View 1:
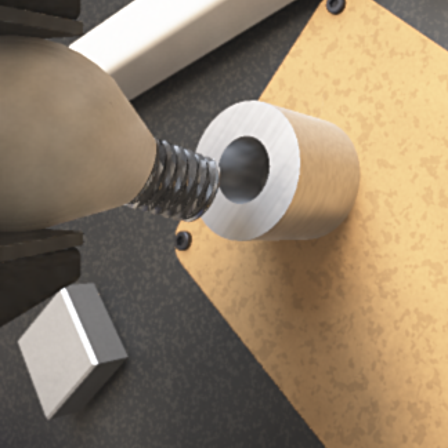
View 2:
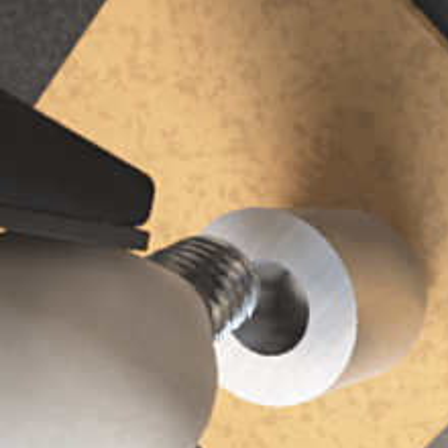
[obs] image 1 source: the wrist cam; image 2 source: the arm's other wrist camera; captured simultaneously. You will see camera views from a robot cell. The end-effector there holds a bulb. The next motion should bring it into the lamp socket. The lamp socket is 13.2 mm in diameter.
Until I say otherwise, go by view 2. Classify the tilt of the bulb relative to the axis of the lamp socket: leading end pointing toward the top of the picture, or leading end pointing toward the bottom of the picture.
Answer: Up

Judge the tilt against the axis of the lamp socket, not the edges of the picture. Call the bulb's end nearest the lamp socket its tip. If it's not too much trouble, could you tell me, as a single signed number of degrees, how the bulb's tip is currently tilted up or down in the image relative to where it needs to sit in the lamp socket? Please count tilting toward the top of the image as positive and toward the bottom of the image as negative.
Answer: +15.0°

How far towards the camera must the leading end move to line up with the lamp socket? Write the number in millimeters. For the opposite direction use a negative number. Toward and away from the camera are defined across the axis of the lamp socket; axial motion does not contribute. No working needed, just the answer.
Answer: -1.2

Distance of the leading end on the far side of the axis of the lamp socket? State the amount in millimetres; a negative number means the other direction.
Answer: -1.2

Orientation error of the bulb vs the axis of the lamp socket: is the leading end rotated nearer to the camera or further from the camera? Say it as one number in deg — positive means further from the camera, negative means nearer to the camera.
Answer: 6.1

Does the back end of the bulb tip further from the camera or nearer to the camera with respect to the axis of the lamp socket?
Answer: Nearer

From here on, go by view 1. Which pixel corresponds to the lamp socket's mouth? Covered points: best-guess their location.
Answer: (242, 169)

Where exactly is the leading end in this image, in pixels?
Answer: (199, 190)

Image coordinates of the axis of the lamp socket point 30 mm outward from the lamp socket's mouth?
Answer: (87, 148)

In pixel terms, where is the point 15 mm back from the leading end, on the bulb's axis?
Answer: (113, 162)

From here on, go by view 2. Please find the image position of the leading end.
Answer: (214, 280)

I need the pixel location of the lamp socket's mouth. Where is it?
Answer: (265, 308)

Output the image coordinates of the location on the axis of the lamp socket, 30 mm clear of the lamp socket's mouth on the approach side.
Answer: (69, 342)

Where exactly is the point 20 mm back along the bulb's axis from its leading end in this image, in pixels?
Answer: (107, 344)

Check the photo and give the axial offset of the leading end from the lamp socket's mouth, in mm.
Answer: 9.8

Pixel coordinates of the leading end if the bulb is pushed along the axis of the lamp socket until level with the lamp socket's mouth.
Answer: (266, 274)

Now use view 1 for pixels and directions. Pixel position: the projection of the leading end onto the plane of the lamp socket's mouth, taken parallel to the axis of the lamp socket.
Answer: (241, 193)

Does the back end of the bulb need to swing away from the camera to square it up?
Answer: No

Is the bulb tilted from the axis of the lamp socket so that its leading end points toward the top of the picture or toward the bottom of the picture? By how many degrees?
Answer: 11.6 degrees down

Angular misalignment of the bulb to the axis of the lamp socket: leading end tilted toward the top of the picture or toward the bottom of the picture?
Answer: Down
